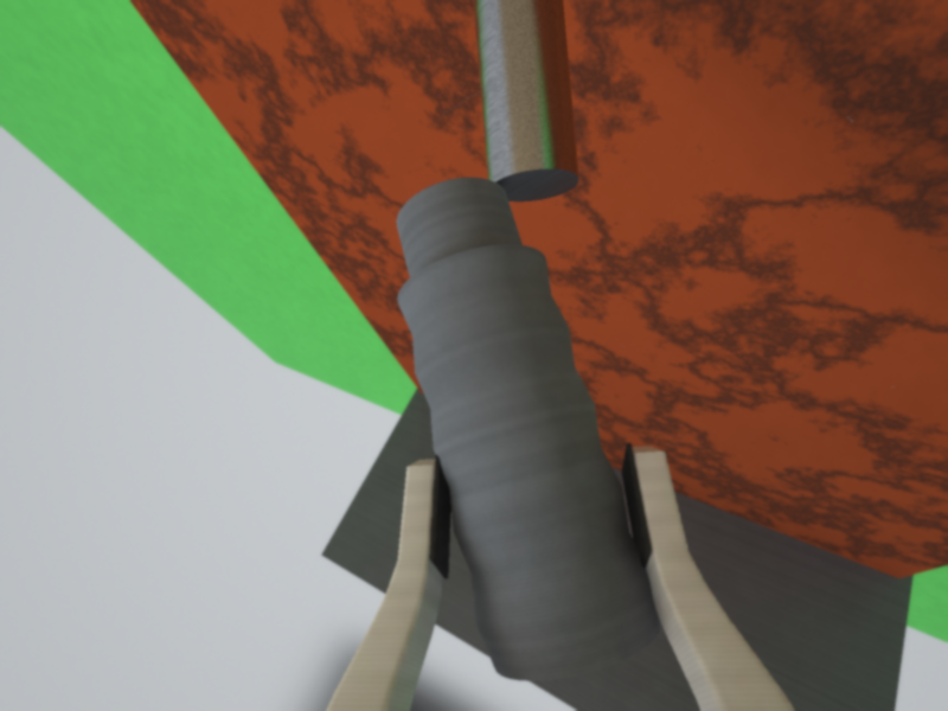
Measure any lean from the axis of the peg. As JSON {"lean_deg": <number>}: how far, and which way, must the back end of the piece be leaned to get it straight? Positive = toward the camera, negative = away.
{"lean_deg": -13}

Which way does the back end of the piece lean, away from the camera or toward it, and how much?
Toward the camera, 13 degrees.

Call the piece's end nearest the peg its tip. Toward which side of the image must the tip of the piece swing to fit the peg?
Right

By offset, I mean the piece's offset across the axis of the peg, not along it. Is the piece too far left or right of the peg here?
left

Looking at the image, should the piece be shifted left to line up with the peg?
No
